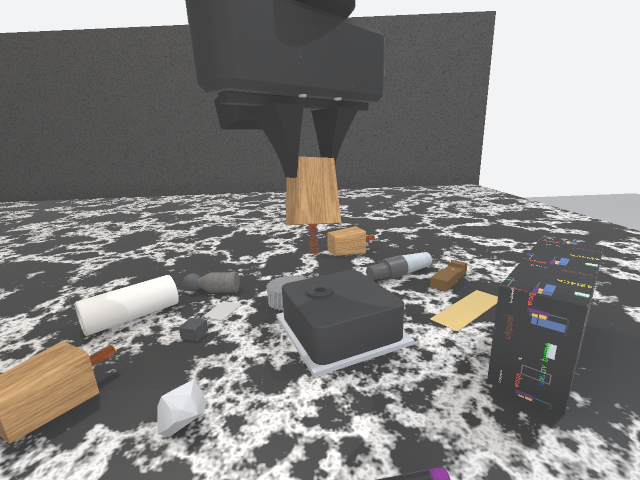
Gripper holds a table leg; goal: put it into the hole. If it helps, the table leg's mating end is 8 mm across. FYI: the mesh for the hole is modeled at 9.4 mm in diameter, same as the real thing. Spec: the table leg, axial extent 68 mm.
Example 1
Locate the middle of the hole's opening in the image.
(319, 289)
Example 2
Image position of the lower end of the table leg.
(314, 253)
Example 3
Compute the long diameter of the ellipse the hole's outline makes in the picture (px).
11
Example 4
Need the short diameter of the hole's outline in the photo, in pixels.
5
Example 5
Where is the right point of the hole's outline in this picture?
(325, 289)
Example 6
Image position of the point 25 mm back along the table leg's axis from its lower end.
(312, 220)
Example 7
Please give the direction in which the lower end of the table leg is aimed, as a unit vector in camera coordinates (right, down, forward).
[0.05, 1.00, 0.03]
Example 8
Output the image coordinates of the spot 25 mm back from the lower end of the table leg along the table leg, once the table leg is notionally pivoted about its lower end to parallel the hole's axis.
(312, 220)
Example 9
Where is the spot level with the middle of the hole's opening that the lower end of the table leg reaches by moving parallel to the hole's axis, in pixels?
(316, 300)
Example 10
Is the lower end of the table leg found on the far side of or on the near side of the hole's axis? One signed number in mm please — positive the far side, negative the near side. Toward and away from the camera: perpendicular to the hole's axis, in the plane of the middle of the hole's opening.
-19.8
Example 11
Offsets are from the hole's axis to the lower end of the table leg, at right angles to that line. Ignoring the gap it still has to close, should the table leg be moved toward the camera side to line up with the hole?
No
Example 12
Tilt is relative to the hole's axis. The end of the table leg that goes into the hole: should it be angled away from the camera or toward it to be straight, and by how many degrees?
Away from the camera, 15°
